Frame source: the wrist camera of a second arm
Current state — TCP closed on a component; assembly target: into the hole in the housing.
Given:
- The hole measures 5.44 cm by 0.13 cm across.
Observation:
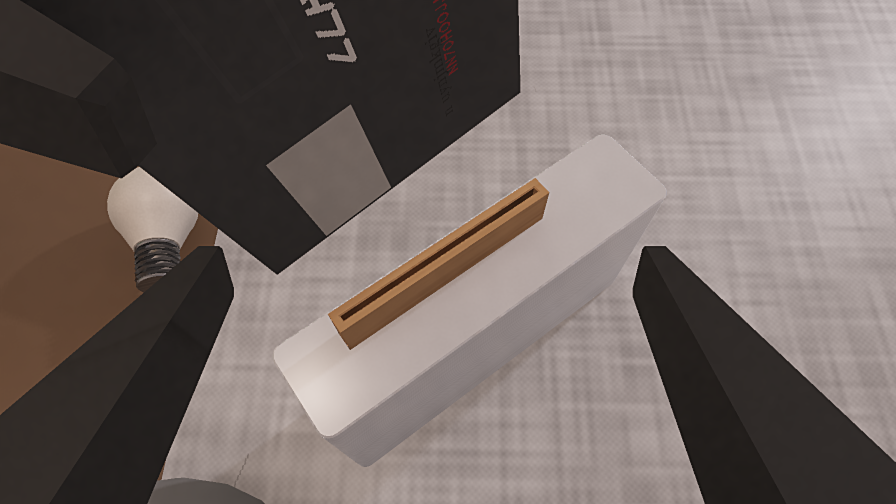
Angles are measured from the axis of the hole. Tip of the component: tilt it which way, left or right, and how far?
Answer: 7° to the left
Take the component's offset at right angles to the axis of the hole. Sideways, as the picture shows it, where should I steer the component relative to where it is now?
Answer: Further right
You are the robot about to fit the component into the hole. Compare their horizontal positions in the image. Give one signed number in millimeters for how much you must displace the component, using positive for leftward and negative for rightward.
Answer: -7.0 mm
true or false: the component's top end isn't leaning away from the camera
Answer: true
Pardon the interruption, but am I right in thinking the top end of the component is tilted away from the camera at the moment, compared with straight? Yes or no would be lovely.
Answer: No
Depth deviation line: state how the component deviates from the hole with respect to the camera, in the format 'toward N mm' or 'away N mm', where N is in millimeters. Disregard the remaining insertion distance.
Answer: toward 0.9 mm
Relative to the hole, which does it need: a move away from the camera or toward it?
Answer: away
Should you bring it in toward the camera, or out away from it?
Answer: Out away from it
